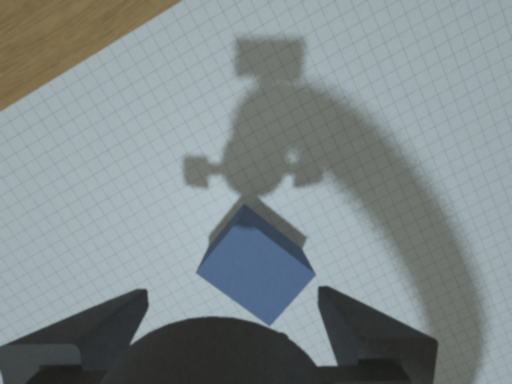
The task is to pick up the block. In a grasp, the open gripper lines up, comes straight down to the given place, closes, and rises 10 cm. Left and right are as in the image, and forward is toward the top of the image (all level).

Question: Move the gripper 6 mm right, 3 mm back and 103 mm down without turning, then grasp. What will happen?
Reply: It slips out as the fingers close.
